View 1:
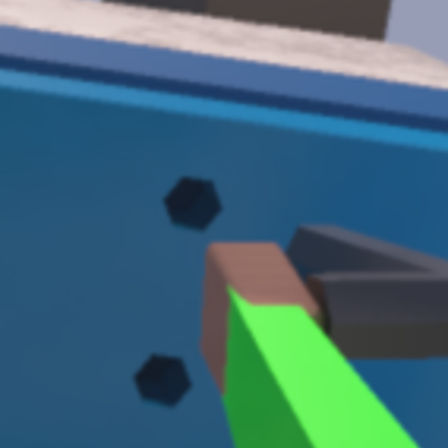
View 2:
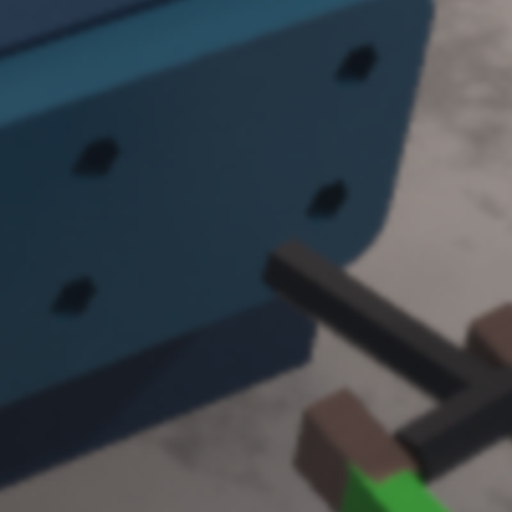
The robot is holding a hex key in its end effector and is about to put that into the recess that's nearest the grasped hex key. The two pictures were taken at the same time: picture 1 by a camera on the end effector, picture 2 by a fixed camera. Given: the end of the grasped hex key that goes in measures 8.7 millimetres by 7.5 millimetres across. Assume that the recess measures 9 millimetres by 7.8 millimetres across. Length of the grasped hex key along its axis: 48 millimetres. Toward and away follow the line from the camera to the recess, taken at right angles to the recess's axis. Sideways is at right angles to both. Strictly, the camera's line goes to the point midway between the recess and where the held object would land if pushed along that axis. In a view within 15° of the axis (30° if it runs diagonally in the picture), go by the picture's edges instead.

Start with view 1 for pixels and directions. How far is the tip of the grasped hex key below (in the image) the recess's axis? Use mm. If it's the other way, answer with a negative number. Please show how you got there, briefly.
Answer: Leading end at [315, 256], recess at [193, 204]
Gap along the axis ≈ 35.3 mm
Pushed straight in, it lands at [236, 181]
Its miss has a component of 22.7 px toward the top of the picture
Scale that way ≈ 6.76 px/mm
Offset = 22.7 / 6.76 = 3.4 mm
So: -3.4
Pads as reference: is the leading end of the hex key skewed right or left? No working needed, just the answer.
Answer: Left
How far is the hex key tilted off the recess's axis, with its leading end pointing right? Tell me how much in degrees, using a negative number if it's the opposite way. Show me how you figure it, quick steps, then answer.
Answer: Leading end at [315, 256]
30 mm back along its center line: [413, 292]
If it were straight, that would be at [406, 343]
The difference has a component of 7.2 px right
At about 9.37 px/mm, that's 7.2 / 9.37 = 0.8 mm
Its rear end leans asin(0.8 / 30) = 2° that way, so its leading end points left
So: -2
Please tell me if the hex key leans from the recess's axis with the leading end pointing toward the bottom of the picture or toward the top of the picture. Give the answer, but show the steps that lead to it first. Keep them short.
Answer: Leading end at [315, 256]
30 mm back along its center line: [413, 292]
If it were straight, that would be at [406, 343]
The difference has a component of 49.1 px toward the top of the picture
At about 9.21 px/mm, that's 49.1 / 9.21 = 5.3 mm
Its rear end leans asin(5.3 / 30) = 10° that way, so its leading end points toward the bottom of the picture
So: Down
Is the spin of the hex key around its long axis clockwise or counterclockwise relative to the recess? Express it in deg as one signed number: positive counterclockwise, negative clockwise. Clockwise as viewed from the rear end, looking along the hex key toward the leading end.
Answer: 9
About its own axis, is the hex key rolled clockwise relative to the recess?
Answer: No
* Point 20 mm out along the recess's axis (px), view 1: [230, 245]
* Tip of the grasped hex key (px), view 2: [281, 264]
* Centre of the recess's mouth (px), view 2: [96, 160]
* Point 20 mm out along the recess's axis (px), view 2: [179, 238]
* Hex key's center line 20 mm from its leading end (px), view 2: [375, 327]
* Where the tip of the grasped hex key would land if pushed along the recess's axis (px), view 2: [131, 126]
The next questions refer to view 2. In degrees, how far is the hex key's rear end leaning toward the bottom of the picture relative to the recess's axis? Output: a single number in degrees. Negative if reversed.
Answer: -7
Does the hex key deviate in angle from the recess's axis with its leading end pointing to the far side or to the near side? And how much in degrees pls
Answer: 8° to the far side
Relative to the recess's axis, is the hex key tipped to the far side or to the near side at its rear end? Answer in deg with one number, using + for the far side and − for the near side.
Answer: -8
